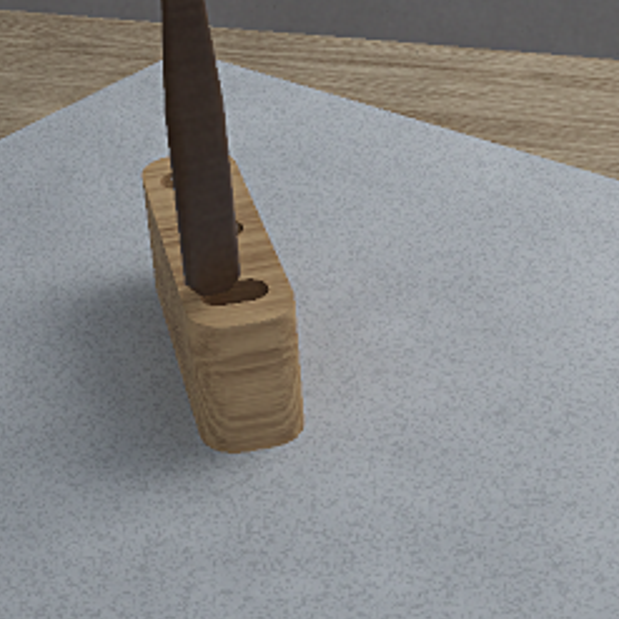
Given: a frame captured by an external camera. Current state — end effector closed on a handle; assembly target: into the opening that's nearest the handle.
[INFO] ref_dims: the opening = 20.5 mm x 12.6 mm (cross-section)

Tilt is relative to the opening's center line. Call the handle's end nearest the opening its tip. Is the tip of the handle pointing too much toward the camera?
Yes
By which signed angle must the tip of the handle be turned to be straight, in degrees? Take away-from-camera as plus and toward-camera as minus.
+2°
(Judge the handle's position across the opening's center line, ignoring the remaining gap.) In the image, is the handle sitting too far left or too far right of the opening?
Left
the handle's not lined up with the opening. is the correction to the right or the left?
to the right
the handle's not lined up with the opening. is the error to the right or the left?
to the left
